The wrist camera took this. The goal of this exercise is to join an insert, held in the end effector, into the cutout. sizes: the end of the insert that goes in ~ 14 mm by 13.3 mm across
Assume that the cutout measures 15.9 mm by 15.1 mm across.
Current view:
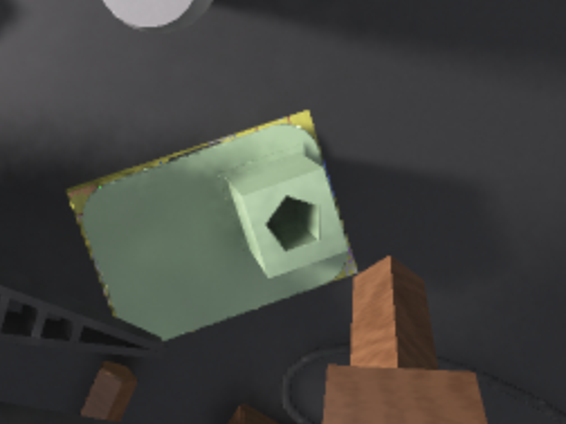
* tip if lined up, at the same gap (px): [374, 303]
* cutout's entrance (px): [295, 223]
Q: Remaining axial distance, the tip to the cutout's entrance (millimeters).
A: Can't tell exactly when looking along the axis: about 80 to 111 mm. A side view would settle it.
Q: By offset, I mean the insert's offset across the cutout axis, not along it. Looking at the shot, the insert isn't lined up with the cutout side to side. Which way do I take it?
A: Left
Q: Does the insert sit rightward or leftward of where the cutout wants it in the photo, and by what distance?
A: Rightward, 3 mm
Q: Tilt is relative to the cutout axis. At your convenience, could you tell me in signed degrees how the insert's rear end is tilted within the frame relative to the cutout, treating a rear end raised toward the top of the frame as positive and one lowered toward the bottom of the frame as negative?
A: -5°
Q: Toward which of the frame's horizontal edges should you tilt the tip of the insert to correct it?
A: Toward the bottom edge
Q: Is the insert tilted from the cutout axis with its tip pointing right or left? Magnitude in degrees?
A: right, 14°
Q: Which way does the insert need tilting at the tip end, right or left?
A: Left
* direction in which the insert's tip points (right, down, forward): [0.13, -0.33, 0.93]
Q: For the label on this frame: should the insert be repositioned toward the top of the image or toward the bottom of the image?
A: Bottom
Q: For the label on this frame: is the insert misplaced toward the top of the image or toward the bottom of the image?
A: Top
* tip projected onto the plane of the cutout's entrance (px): [305, 212]
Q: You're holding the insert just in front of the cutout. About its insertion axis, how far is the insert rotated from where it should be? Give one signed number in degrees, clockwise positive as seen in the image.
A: +18°
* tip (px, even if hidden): [388, 288]
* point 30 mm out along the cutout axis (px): [316, 245]
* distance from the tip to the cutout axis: 4 mm
